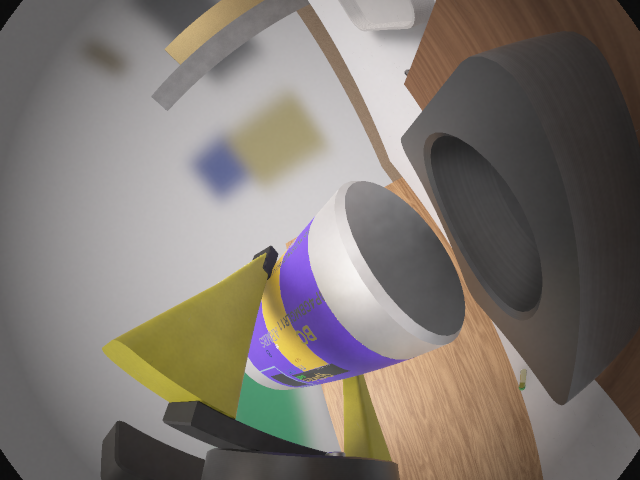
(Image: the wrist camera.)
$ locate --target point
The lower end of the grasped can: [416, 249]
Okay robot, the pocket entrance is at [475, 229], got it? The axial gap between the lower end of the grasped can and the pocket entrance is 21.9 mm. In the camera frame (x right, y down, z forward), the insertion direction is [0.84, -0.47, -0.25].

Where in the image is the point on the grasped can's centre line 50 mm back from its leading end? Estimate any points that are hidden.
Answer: [329, 309]
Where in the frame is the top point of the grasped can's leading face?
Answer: [367, 181]
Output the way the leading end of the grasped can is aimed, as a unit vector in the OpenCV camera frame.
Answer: [0.55, -0.57, -0.61]
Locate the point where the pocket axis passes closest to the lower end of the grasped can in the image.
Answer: [421, 260]
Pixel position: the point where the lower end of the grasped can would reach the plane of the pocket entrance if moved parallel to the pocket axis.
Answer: [470, 218]
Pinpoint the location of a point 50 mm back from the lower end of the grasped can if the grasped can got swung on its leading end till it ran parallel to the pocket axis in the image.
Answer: [292, 310]
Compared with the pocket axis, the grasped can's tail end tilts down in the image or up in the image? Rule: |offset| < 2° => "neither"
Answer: down
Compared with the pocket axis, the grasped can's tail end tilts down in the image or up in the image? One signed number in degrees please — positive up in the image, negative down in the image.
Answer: -7
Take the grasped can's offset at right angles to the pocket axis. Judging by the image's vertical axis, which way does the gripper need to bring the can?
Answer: Down
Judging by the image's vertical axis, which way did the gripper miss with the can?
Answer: Up
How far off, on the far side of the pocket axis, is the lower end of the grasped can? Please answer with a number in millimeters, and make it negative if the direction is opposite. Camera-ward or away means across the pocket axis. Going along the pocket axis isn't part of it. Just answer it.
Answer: -0.6
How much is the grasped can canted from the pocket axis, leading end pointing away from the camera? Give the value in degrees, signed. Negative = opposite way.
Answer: -27
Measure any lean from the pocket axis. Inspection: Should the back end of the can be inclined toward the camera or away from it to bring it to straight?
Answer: The back end should be inclined 27° toward the camera.
